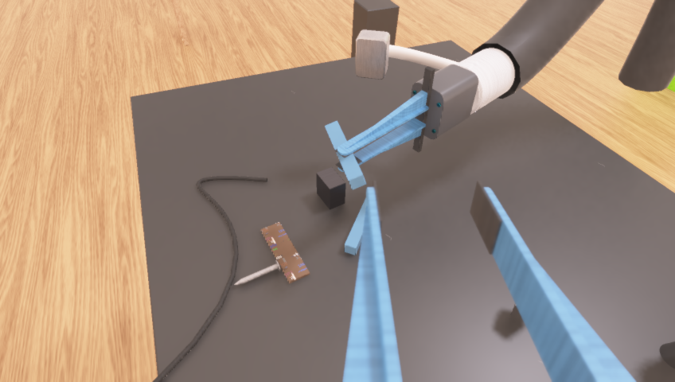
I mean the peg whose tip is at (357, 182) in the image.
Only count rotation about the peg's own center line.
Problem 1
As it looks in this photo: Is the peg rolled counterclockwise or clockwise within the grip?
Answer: counterclockwise

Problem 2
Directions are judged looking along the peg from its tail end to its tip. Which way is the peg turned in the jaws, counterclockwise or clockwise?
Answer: clockwise

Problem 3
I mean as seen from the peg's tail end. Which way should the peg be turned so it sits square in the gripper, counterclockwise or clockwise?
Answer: counterclockwise
